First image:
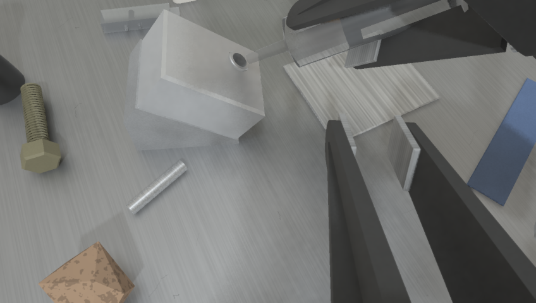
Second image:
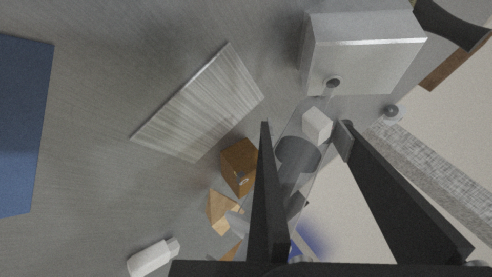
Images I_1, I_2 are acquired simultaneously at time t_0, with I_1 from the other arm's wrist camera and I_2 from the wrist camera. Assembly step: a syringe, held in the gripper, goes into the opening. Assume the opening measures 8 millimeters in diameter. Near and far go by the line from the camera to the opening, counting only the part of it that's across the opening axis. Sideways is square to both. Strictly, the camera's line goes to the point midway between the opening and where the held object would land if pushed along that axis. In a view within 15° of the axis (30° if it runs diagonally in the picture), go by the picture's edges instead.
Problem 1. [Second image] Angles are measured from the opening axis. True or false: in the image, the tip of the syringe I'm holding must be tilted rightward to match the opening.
False

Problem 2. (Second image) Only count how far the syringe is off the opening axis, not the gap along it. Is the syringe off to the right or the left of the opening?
It's off to the left.

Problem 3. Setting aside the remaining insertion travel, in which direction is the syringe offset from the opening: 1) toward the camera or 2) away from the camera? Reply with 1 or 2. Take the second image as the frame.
1
